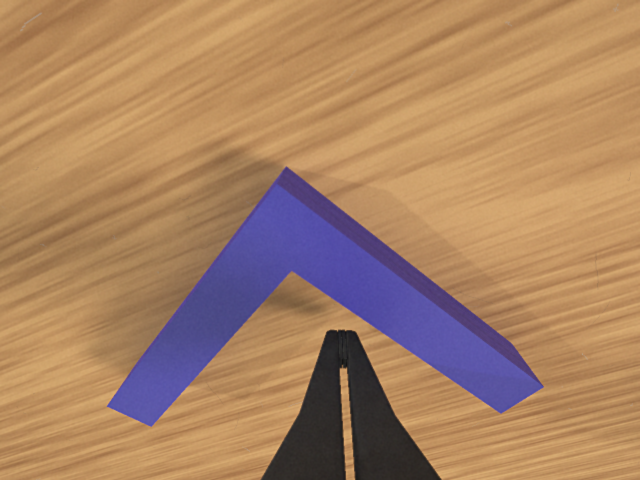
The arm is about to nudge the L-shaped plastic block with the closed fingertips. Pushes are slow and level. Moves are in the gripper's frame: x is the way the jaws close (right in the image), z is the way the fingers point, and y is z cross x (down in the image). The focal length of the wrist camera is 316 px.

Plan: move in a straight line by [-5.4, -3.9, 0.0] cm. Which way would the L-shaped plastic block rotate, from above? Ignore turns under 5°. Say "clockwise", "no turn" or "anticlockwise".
no turn
